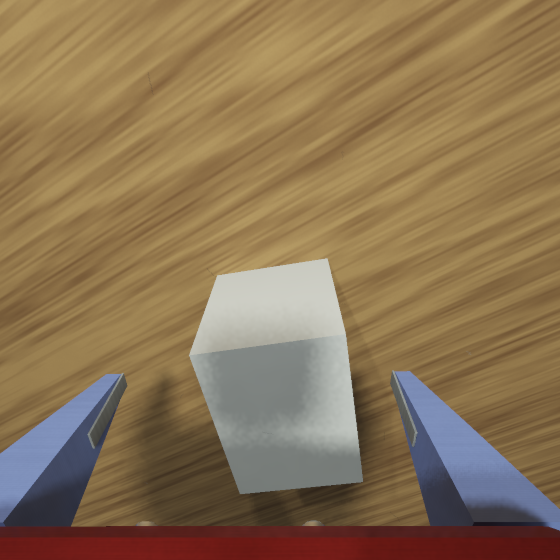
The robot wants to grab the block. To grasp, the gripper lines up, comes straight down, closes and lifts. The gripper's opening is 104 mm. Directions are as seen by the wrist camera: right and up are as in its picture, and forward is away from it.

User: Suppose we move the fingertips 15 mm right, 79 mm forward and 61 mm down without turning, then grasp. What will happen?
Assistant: It slips out as the fingers close.

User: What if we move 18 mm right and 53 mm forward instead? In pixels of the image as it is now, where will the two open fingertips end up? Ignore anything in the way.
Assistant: (199, 353) and (394, 351)

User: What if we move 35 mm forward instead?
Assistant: (155, 359) and (369, 357)

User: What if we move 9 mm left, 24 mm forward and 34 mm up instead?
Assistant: (127, 291) and (354, 287)
